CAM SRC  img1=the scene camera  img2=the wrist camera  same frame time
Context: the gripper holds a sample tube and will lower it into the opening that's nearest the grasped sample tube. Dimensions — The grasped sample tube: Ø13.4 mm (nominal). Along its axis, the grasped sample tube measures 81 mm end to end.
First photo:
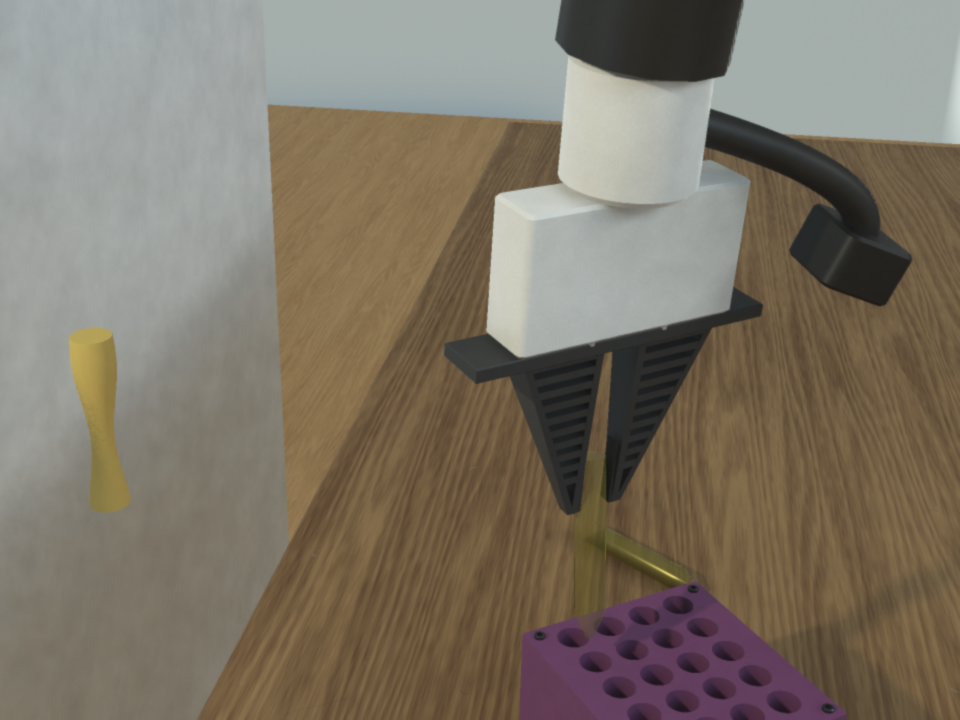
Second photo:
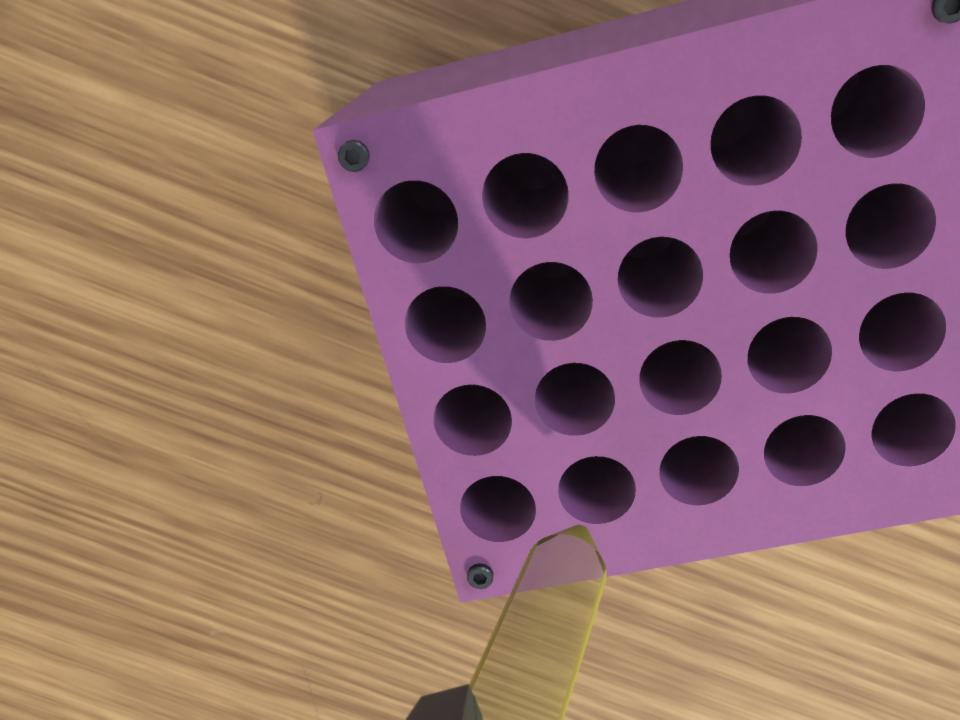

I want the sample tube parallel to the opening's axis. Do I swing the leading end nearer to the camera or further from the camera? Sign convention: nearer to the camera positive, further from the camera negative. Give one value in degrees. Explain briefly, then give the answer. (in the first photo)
Leading end at x=589, y=636
50 mm back along its center line: x=589, y=525
If it were straight, that would be at x=596, y=537
The difference has a component of 13.4 px further from the camera
At about 1.29 px/mm, that's 13.4 / 1.29 = 10.4 mm
Its back end leans asin(10.4 / 50) = 12° that way, so its leading end points nearer to the camera
=> -12
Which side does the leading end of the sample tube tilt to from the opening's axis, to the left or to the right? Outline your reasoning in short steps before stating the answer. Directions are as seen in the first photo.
Leading end at x=589, y=636
50 mm back along its center line: x=589, y=525
If it were straight, that would be at x=596, y=537
The difference has a component of 7.4 px to the left
At about 2.42 px/mm, that's 7.4 / 2.42 = 3.1 mm
Its back end leans asin(3.1 / 50) = 4° that way, so its leading end points to the right
=> Right
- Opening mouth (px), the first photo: x=595, y=661
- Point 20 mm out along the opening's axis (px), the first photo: x=598, y=623
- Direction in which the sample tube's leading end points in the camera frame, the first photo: [0.02, 0.98, 0.21]
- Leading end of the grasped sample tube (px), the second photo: x=580, y=533
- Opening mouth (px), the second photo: x=596, y=490
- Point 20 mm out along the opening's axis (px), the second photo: x=601, y=550
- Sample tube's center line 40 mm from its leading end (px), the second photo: x=524, y=678
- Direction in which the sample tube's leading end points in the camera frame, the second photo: [0.28, -0.35, 0.89]
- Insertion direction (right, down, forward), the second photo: [0.07, -0.38, 0.92]
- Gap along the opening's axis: 11.0 mm
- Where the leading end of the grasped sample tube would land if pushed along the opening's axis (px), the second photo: x=578, y=501
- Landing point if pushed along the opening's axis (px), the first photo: x=588, y=657
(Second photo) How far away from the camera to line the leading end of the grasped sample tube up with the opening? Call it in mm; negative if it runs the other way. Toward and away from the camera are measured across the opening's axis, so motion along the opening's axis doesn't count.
-2.0
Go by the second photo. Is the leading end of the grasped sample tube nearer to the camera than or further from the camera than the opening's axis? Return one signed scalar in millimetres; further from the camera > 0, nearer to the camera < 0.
2.0
